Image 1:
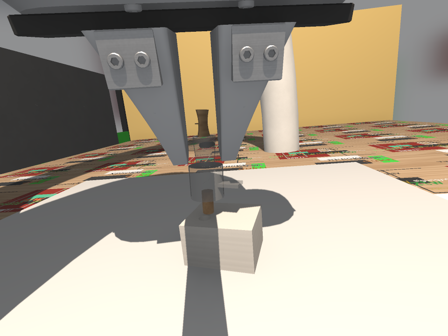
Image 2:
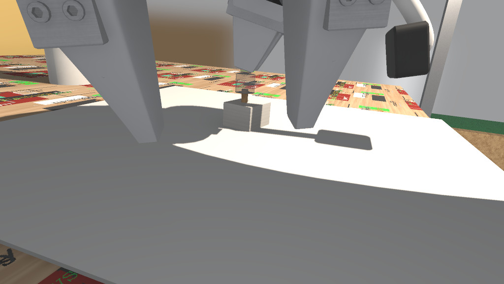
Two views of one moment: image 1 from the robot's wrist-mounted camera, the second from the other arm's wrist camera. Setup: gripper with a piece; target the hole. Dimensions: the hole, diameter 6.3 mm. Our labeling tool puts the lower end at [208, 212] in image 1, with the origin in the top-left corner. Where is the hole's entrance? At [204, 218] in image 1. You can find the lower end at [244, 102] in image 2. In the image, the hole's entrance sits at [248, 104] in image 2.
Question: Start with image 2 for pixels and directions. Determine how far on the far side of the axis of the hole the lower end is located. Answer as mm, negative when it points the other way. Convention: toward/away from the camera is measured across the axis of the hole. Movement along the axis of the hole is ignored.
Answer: +3

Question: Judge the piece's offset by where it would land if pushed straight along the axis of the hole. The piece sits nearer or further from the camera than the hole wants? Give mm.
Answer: Further, 3 mm.

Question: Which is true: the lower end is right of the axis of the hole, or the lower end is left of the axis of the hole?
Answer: Left

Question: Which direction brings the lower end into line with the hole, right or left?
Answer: Right

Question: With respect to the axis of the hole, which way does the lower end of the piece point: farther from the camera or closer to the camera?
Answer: Closer
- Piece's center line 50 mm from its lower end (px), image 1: [202, 115]
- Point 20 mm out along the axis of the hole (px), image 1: [200, 180]
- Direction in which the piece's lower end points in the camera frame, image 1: [0.04, 0.98, 0.21]
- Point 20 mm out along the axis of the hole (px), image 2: [249, 82]
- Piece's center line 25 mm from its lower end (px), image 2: [245, 74]
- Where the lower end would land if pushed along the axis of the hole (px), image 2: [244, 103]
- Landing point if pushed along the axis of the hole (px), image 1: [208, 214]
